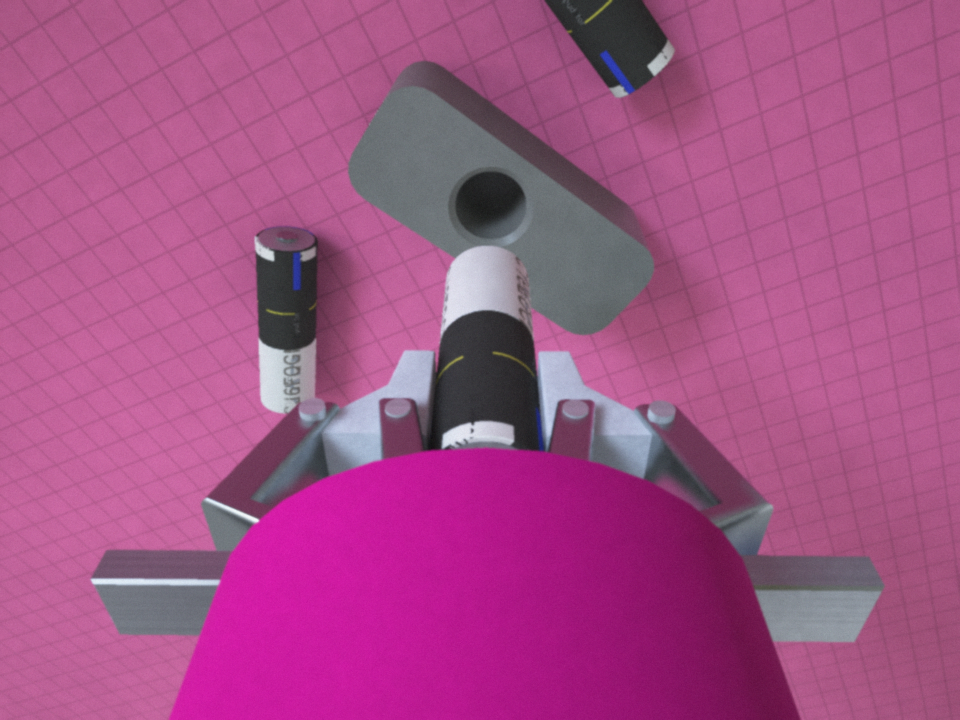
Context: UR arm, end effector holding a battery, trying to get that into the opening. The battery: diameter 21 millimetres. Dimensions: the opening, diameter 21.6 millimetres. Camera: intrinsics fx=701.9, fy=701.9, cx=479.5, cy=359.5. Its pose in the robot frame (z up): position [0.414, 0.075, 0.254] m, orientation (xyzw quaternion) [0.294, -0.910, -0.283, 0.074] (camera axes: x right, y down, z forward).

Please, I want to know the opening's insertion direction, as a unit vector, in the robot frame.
[0.00, 0.00, -1.00]
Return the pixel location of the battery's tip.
(487, 282)
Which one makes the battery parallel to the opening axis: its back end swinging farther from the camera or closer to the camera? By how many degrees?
closer, 2 degrees
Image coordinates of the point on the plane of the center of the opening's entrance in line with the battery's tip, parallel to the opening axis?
(490, 220)
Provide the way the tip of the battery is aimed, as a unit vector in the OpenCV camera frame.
[0.01, -0.59, 0.81]
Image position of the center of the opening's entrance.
(490, 208)
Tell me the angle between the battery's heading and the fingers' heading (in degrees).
0 degrees
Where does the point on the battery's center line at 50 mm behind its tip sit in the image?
(486, 408)
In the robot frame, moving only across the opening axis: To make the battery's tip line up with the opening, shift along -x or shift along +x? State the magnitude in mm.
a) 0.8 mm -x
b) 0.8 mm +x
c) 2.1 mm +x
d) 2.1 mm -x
c
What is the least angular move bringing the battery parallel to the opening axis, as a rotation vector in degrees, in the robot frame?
[1, 2, 0]
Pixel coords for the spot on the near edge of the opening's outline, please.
(492, 173)
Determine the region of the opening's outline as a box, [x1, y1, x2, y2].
[454, 173, 526, 241]
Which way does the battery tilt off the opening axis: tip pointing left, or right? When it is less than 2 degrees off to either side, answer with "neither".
neither
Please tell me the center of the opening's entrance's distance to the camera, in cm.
21.5 cm
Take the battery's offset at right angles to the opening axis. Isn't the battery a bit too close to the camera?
No
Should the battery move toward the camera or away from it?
toward
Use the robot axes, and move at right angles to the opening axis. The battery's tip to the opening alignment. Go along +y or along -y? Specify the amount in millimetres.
-y, 3.0 mm
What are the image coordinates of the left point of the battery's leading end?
(446, 280)
